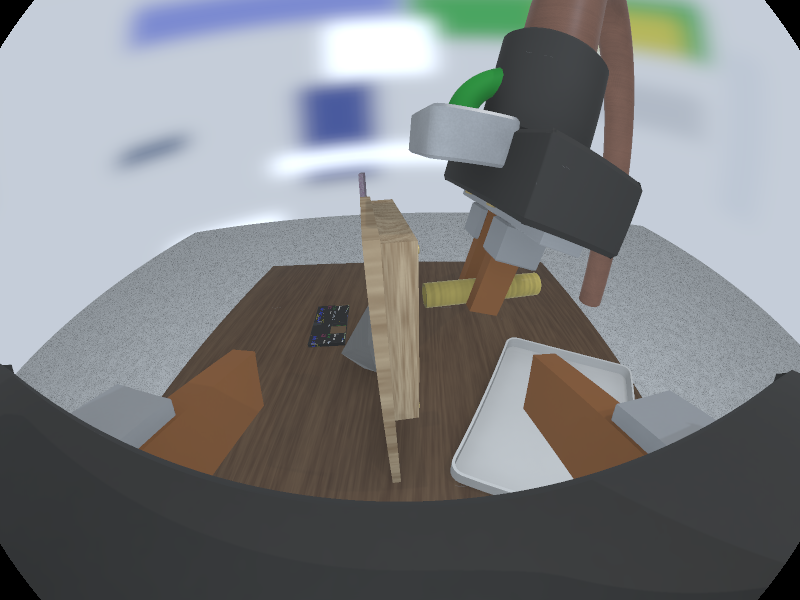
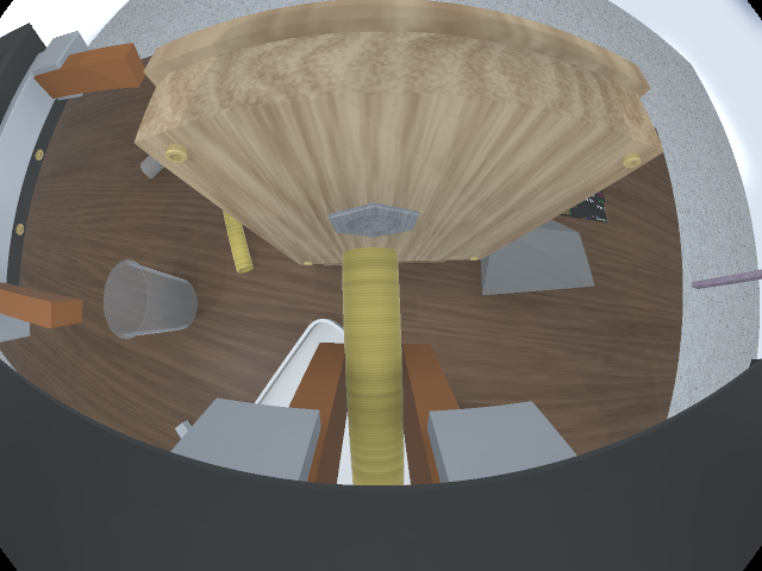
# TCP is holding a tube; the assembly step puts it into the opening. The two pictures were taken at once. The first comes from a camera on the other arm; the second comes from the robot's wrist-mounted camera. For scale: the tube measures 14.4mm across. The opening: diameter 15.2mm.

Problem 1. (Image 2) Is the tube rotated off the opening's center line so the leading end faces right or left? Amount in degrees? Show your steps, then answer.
Leading end at (369, 254)
50 mm back along its center line: (376, 442)
If it were straight, that would be at (376, 442)
The difference has a component of 0.0 px right
At about 3.78 px/mm, that's 0.0 / 3.78 = 0.0 mm
Its rear end leans asin(0.0 / 50) = 0° that way
So: 0 degrees

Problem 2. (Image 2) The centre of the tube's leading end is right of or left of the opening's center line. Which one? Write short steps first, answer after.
Leading end at (369, 254), opening at (374, 224)
Gap along the axis ≈ 9.0 mm
Pushed straight in, it lands at (368, 221)
Its miss has a component of 5.2 px left
Scale that way ≈ 3.71 px/mm
Offset = 5.2 / 3.71 = 1.4 mm
So: left

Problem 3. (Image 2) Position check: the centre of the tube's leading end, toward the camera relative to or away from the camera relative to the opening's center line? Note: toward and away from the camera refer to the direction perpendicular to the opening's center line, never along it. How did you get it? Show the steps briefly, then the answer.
Image 2: leading end at (369, 254), opening at (374, 224)
Image 1: leading end at (424, 295), opening at (408, 300)
Let g be the gap along the axis, d the offset away from image 2's camera, and s the offset to the right in image 2
s ≈ -1.4 mm
In image 2 it looks 7.5 mm out along the axis: 0.95 g + 0.31 d = 7.5
In image 1 it looks -2.1 mm across the axis (down is positive): 0.86 d - 0.51 s = -2.1
Solving: g = 9.0 mm, d = -3.3 mm
So: toward

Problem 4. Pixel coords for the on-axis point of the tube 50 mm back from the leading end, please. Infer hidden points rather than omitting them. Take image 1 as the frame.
(503, 287)

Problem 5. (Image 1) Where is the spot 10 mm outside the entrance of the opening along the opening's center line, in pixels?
(425, 299)

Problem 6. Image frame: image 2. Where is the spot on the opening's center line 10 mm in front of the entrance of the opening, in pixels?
(375, 260)

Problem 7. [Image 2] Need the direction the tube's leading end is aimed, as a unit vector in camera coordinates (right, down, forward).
[-0.03, -0.99, 0.11]

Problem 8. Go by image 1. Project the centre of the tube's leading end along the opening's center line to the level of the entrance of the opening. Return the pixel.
(409, 297)
